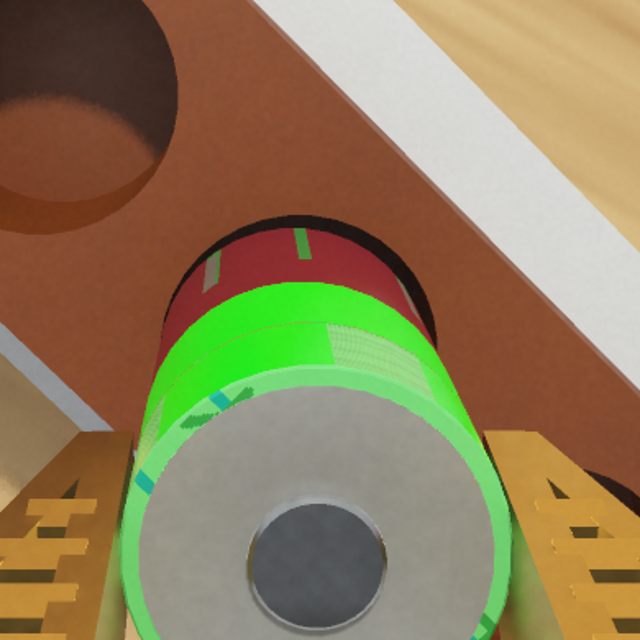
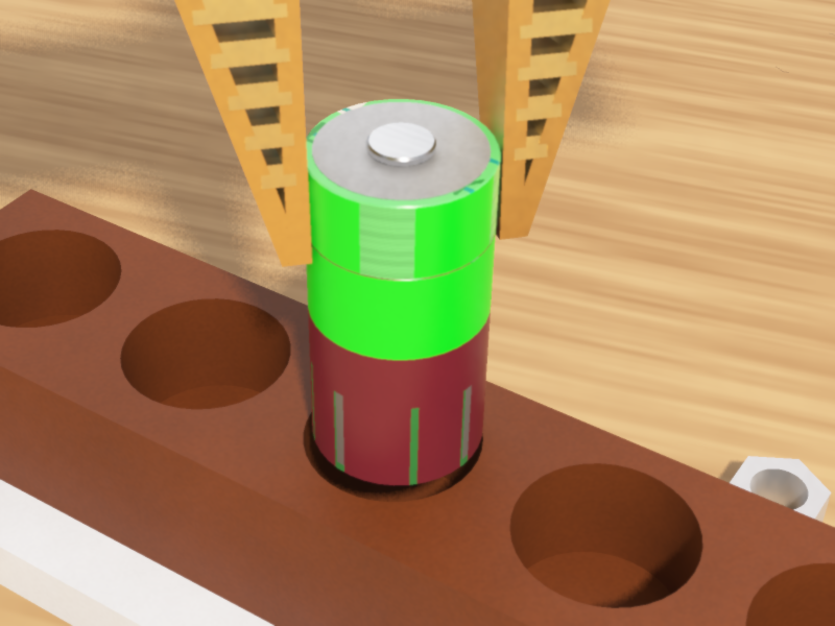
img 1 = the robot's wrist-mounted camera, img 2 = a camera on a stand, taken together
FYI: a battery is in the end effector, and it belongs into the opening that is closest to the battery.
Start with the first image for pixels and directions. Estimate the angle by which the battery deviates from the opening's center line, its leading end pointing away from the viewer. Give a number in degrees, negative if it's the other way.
0
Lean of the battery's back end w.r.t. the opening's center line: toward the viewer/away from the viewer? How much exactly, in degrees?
0°
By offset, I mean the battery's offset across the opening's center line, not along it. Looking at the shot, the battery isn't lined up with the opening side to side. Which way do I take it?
Right
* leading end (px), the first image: (292, 357)
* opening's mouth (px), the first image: (298, 351)
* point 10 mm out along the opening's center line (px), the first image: (302, 379)
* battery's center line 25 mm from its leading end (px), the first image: (302, 438)
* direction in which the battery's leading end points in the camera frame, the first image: [0.00, -0.16, 0.99]
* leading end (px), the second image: (397, 425)
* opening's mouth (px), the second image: (393, 435)
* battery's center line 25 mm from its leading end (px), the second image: (399, 297)
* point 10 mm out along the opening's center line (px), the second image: (393, 387)
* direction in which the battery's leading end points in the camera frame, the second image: [-0.02, 0.78, 0.63]
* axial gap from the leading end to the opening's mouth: 2 mm
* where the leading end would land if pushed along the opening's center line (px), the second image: (397, 435)
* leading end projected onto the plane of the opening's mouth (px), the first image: (291, 352)
